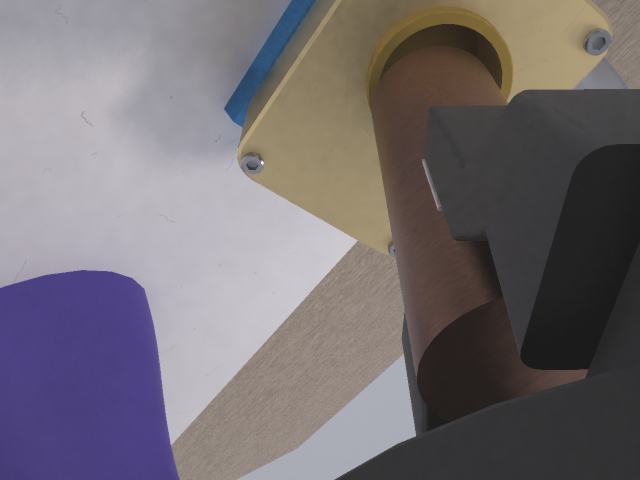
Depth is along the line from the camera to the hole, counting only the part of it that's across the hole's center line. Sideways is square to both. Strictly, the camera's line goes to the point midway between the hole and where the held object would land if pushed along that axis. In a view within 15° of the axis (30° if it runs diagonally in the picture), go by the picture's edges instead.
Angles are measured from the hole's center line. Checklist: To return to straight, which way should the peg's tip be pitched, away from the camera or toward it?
The tip should be pitched 2° away from the camera.
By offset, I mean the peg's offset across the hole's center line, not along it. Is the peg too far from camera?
Yes
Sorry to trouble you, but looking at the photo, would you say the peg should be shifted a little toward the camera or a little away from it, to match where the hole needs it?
toward
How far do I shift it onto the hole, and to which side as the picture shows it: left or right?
3.3 mm to the right
